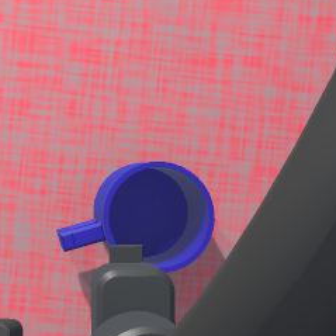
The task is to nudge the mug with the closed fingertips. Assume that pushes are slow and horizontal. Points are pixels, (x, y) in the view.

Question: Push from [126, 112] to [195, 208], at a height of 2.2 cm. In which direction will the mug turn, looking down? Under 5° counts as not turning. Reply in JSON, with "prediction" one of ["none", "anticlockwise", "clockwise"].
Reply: {"prediction": "clockwise"}
